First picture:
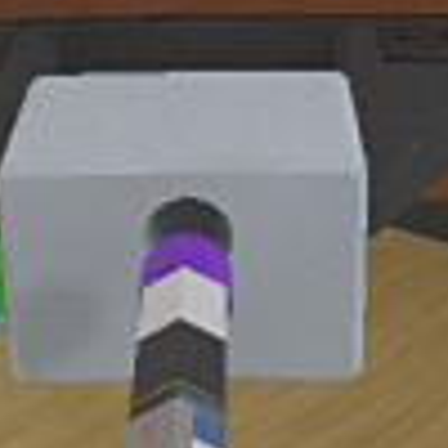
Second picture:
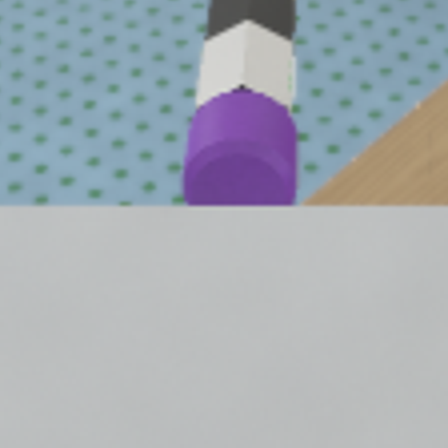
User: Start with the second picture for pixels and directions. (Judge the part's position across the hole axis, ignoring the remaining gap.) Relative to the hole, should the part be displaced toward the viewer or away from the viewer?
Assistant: Away from the viewer
